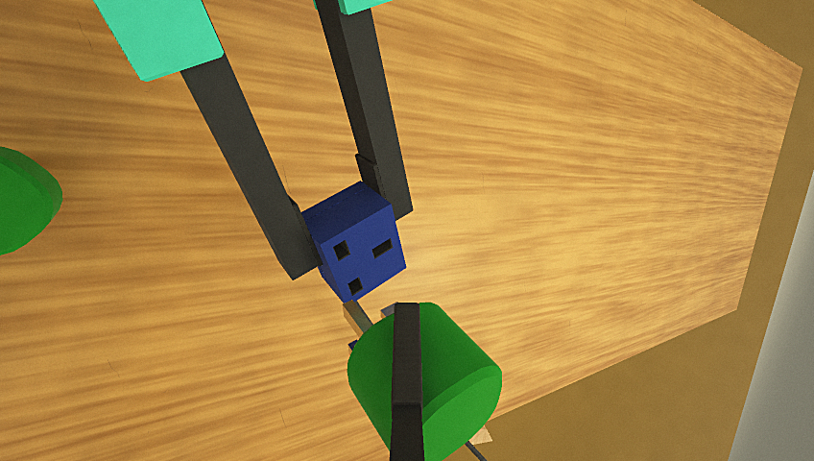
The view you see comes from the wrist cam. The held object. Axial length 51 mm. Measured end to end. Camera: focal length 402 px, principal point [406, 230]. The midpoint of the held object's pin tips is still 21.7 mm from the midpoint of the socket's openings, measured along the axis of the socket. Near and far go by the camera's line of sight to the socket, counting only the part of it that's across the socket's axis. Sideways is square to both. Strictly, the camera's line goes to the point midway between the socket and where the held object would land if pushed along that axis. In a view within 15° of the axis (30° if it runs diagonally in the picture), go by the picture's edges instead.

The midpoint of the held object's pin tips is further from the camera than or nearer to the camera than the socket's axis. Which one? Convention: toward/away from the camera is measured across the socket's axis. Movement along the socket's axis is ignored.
further
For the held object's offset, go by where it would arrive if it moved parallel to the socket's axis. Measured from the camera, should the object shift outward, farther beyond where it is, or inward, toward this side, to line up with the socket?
Inward
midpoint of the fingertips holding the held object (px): [407, 360]
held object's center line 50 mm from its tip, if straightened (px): [458, 416]
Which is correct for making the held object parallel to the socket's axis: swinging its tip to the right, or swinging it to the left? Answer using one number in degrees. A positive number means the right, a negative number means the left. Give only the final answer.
-2
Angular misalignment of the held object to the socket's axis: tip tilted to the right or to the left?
right
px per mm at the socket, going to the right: 2.4
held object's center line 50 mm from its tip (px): [454, 421]
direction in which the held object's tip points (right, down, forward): [-0.56, -0.49, 0.67]
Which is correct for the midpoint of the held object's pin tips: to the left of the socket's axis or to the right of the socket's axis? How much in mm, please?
left, 15.0 mm
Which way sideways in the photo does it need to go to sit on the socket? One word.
right
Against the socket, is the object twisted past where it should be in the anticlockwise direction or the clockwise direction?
clockwise
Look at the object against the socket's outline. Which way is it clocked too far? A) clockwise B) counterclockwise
A
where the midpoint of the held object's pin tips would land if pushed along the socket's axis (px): [344, 285]
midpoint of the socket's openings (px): [368, 257]
